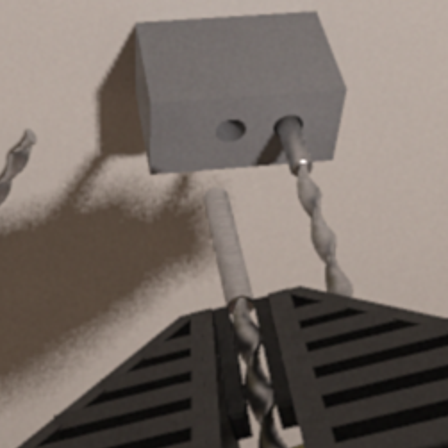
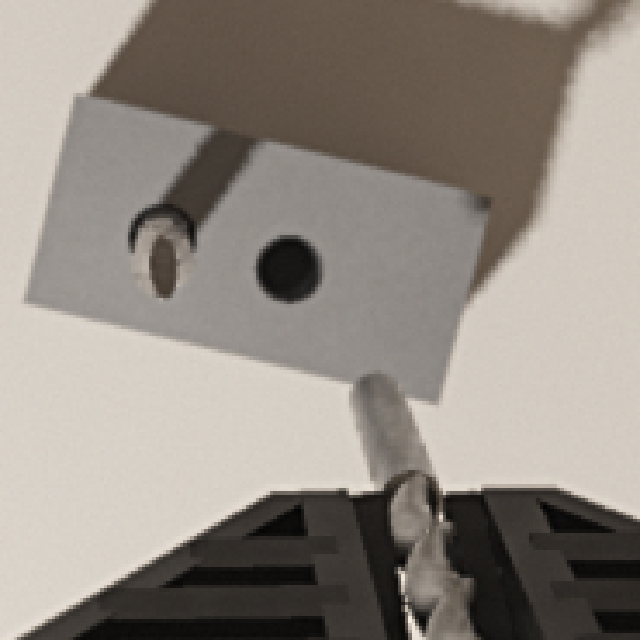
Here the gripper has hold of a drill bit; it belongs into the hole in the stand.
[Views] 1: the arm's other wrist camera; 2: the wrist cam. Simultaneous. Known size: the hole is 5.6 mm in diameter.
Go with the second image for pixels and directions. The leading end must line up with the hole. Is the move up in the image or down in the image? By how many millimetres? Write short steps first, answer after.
Leading end at [376, 398], hole at [289, 269]
Gap along the axis ≈ 22.1 mm
Pushed straight in, it lands at [351, 368]
Its miss has a component of 98.8 px down in the image
Scale that way ≈ 12.19 px/mm
Offset = 98.8 / 12.19 = 8.1 mm
=> 8.1 mm up

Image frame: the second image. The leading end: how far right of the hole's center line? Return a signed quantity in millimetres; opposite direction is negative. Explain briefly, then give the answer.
Leading end at [376, 398], hole at [289, 269]
Gap along the axis ≈ 22.1 mm
Pushed straight in, it lands at [351, 368]
Its miss has a component of 61.8 px right
Scale that way ≈ 12.21 px/mm
Offset = 61.8 / 12.21 = 5.1 mm
=> +5.1

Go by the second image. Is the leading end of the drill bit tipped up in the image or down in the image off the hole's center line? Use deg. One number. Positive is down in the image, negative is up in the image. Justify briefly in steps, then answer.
Leading end at [376, 398]
30 mm back along its center line: [419, 526]
If it were straight, that would be at [423, 455]
The difference has a component of 71.9 px down in the image
At about 16.66 px/mm, that's 71.9 / 16.66 = 4.3 mm
Its back end leans asin(4.3 / 30) = 8° that way, so its leading end points up in the image
=> -8
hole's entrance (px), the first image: [230, 130]
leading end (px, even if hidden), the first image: [215, 196]
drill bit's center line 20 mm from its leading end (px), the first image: [235, 280]
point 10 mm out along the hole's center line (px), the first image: [240, 169]
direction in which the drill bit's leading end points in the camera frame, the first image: [-0.11, -0.63, 0.77]
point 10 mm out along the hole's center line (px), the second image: [296, 276]
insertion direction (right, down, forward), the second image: [-0.04, -0.07, 1.00]
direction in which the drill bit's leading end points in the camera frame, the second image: [-0.03, -0.21, 0.98]
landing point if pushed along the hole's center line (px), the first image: [194, 105]

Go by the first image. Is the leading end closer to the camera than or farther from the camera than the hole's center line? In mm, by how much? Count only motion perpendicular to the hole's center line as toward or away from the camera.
8.0 mm closer
